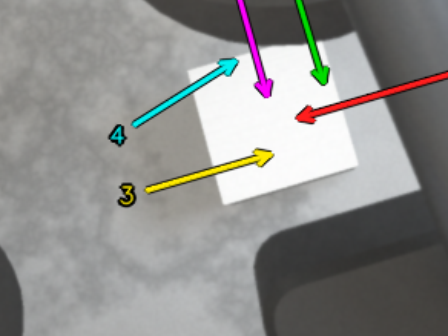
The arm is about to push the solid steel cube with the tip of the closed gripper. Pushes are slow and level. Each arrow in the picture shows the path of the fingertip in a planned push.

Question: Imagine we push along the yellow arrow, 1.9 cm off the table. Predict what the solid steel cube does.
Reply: It slides, and turns counterclockwise by about 20° (seen from above).
